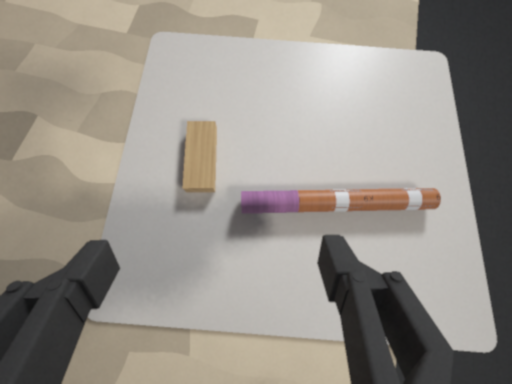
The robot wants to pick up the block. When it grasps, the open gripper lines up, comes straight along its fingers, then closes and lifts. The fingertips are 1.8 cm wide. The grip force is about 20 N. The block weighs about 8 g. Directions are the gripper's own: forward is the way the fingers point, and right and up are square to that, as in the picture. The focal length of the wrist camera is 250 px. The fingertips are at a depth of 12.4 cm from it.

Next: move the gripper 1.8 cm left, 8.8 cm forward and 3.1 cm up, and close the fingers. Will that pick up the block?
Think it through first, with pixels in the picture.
Open fingertips: (130, 131) and (271, 130)
Their height above the table: 2.2 cm
Way in: clear.
Between the pads: nothing. They close 0.5 cm to the side of it.
Answer: No
